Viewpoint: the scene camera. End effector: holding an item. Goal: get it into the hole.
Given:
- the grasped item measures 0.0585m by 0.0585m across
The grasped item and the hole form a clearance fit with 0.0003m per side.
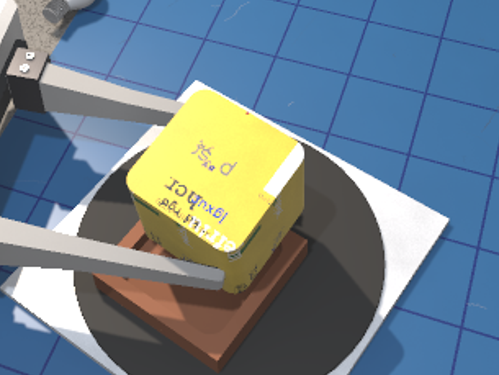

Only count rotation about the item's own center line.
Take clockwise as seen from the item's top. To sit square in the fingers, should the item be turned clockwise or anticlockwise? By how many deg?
Anticlockwise, 24.5 deg

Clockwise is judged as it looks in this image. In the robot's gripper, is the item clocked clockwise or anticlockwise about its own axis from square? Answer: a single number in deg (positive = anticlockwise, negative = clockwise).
-24.5

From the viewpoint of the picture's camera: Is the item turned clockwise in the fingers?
Yes

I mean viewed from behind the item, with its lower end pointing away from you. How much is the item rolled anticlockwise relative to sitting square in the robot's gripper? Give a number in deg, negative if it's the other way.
-24.5

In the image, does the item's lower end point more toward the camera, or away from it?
Away
